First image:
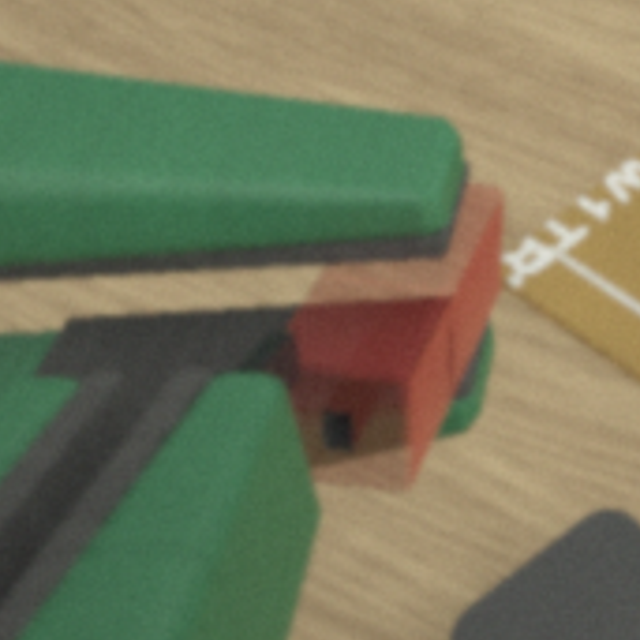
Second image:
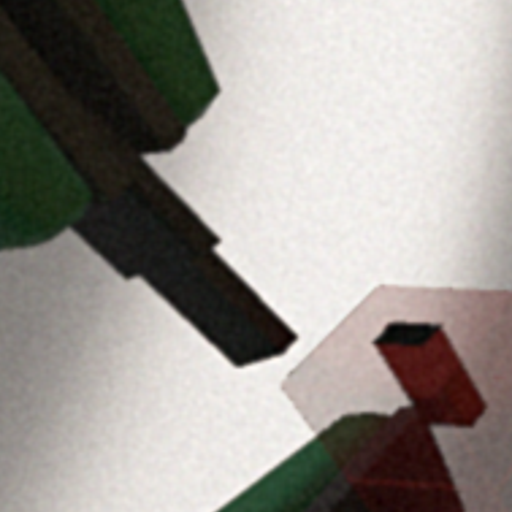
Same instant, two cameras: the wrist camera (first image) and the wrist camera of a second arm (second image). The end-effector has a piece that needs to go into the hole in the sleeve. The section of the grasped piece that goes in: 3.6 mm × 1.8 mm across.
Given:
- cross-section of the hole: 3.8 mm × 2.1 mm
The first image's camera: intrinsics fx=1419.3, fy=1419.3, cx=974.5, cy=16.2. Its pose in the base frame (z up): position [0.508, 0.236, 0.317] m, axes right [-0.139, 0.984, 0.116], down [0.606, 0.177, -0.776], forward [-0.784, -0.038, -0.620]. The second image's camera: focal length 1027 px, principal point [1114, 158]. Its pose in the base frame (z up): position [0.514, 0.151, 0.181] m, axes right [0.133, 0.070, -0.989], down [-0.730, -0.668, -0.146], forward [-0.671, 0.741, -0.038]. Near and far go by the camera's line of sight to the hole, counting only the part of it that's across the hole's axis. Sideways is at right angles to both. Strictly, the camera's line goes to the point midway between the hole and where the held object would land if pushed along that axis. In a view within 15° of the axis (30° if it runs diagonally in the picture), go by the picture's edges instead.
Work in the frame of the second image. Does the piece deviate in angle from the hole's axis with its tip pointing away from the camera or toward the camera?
toward
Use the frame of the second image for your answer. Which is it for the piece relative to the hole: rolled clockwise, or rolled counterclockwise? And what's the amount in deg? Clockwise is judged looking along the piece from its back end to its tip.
counterclockwise, 11 deg
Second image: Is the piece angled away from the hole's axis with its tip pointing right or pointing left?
right
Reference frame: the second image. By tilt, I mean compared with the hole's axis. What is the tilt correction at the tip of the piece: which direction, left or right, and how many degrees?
Left, 8°
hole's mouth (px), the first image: [337, 431]
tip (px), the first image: [286, 354]
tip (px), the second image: [269, 353]
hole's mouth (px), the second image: [407, 333]
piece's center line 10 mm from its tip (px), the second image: [152, 238]
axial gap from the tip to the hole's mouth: 1 mm
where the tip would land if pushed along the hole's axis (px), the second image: [274, 359]
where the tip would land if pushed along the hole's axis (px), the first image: [290, 348]
